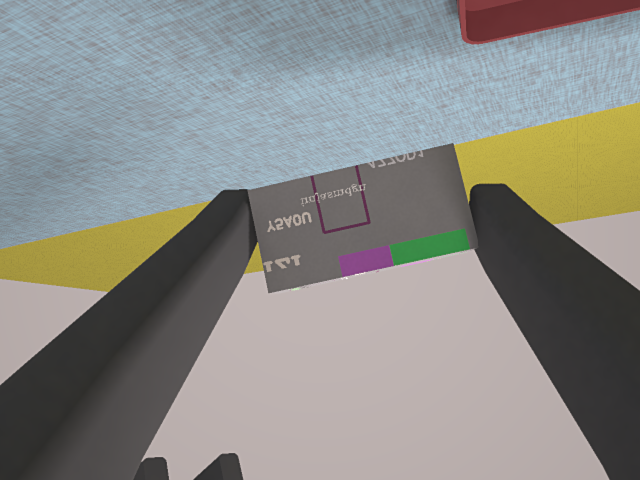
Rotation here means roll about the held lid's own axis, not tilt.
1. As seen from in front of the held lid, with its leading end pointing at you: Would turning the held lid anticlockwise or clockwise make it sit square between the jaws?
anticlockwise
